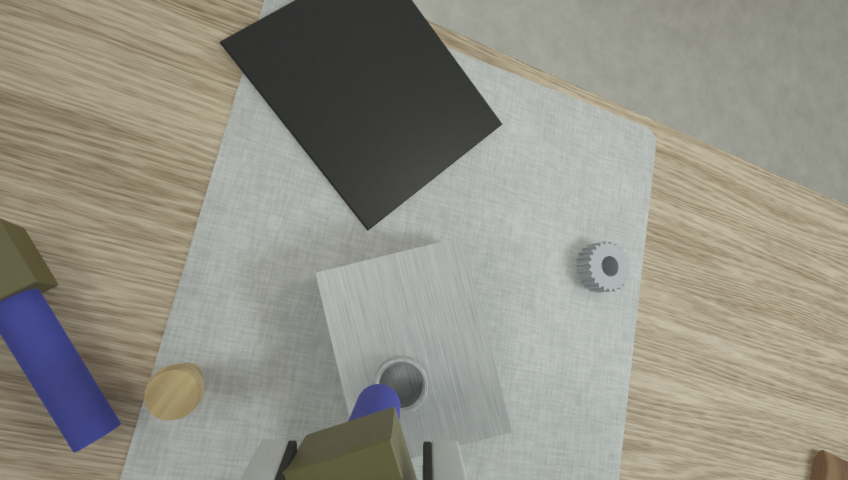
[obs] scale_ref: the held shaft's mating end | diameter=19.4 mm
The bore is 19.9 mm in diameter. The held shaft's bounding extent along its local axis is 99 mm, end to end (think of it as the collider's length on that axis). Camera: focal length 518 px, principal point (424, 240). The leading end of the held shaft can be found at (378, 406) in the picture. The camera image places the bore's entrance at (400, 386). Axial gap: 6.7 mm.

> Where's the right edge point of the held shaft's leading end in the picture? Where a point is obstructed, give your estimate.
(400, 406)

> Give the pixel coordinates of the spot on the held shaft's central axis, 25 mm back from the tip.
(374, 423)

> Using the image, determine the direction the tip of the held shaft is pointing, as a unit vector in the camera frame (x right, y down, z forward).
[-0.03, 0.06, 1.00]

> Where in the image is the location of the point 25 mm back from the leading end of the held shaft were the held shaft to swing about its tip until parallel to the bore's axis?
(374, 423)

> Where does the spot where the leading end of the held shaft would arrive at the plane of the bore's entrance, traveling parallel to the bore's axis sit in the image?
(379, 402)

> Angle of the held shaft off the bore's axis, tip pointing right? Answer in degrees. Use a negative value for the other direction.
0

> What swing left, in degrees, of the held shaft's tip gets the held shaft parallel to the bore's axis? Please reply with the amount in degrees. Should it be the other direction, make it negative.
0

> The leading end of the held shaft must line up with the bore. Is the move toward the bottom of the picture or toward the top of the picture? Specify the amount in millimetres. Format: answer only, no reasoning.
up, 7 mm

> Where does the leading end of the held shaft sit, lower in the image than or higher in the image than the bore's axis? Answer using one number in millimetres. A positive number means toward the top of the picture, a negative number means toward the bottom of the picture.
-7

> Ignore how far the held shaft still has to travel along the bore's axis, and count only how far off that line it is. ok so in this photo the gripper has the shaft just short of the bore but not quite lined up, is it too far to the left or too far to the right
too far to the left
